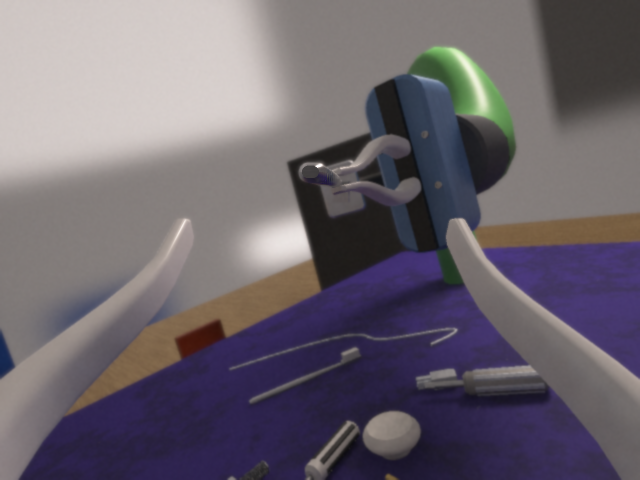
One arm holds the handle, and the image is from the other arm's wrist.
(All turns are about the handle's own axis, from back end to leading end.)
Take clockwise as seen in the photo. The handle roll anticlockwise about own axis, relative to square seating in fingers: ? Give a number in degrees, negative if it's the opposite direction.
-16

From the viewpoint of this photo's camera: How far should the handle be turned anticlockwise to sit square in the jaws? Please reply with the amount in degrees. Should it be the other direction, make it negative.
16

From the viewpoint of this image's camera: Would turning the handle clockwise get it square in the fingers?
No

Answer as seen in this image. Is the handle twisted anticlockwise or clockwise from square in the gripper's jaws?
Clockwise
